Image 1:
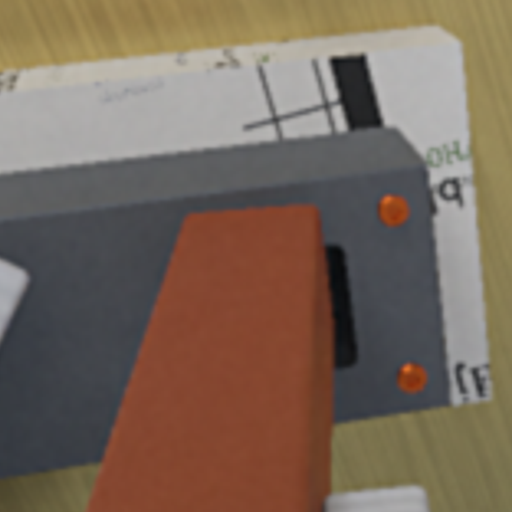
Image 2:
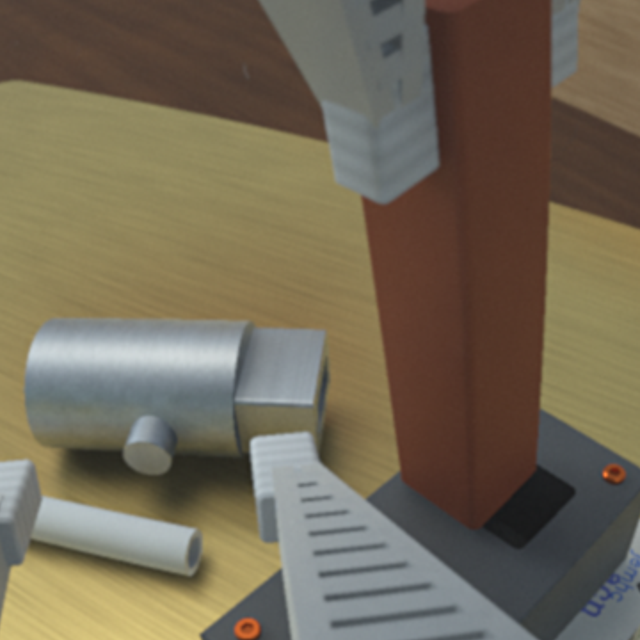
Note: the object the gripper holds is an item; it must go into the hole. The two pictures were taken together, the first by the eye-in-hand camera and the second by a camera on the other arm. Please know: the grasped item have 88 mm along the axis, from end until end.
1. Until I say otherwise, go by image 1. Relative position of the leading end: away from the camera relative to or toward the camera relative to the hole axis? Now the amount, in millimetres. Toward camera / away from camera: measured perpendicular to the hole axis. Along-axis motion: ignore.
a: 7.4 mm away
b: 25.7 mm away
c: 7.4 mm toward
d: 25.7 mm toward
c
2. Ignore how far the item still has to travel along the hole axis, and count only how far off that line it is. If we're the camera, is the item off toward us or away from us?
toward us
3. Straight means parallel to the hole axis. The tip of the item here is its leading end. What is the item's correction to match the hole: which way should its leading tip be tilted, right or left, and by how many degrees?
Left, 8 degrees
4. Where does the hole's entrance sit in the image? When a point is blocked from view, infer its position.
(287, 315)
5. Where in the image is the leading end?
(259, 273)
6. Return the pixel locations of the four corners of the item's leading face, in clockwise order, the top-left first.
(181, 214), (318, 203), (333, 330), (202, 342)
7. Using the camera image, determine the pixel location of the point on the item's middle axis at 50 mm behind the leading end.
(236, 427)
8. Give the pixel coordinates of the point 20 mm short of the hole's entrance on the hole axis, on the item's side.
(304, 366)
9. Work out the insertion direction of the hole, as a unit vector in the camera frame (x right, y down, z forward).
[-0.26, -0.41, 0.88]
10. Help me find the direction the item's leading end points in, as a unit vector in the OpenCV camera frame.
[-0.13, -0.43, 0.89]
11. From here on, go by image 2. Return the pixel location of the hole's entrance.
(509, 493)
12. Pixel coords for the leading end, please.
(468, 472)
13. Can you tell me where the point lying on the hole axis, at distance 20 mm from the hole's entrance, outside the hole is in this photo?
(522, 410)
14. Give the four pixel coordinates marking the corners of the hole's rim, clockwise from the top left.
(437, 496), (500, 441), (579, 490), (519, 552)
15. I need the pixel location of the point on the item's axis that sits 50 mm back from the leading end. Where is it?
(459, 246)
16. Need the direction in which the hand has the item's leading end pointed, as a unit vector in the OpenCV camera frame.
[0.14, 0.62, 0.77]
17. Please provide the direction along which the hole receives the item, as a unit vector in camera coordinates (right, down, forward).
[0.04, 0.70, 0.71]
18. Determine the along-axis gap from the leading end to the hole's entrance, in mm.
2.7 mm
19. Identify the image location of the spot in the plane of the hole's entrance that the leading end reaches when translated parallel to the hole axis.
(467, 482)
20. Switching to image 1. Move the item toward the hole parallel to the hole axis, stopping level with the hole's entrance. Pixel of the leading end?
(257, 267)
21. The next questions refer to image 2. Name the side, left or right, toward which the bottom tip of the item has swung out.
right
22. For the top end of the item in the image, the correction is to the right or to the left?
right
